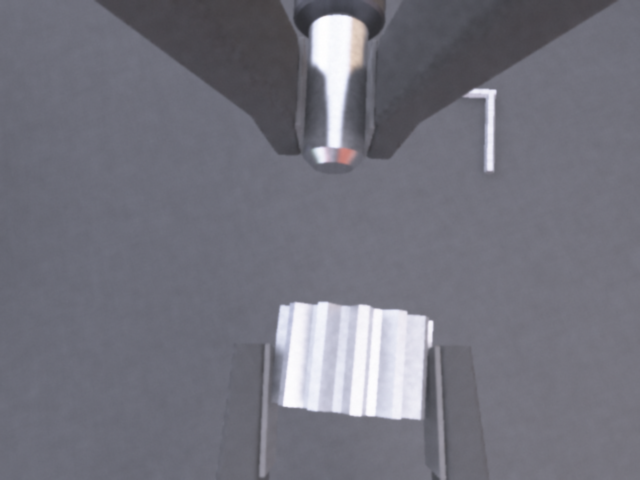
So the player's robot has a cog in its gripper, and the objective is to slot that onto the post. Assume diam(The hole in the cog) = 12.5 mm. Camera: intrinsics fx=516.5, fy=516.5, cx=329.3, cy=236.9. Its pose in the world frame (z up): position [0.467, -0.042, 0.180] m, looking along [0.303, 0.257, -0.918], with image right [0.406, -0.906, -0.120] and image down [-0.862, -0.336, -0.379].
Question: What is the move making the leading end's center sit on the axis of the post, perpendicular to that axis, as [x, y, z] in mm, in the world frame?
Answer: [-3.0, 3.6, 7.5]
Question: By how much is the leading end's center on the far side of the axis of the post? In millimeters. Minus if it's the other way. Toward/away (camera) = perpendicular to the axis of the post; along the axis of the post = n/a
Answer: +7
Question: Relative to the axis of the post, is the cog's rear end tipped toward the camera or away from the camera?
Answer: toward
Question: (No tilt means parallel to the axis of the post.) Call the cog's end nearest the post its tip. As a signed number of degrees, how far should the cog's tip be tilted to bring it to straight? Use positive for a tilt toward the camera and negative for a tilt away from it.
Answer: +5°
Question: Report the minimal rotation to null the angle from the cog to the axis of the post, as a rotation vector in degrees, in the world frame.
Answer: [1, -5, 2]
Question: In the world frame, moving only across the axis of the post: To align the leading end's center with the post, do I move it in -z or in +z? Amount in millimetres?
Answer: 7 mm +z
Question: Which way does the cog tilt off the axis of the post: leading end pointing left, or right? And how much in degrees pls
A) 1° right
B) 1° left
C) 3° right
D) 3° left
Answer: C
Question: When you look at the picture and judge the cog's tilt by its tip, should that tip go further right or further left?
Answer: The tip should go further left.
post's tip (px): (333, 168)
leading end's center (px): (355, 314)
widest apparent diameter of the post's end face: 40 px
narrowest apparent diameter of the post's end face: 12 px
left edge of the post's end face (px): (313, 167)
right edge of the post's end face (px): (353, 168)
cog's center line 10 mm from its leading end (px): (350, 369)
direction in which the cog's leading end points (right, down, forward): [0.10, -0.96, 0.26]
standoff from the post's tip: 26 mm
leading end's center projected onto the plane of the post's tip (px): (359, 180)
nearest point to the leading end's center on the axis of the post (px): (327, 312)
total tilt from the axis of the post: 6°
